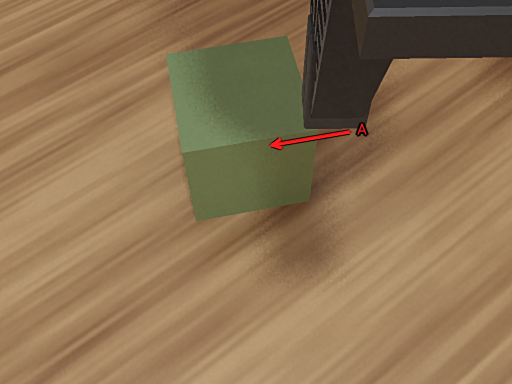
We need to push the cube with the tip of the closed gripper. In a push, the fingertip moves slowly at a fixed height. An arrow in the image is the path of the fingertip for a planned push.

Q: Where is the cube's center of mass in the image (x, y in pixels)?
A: (240, 130)
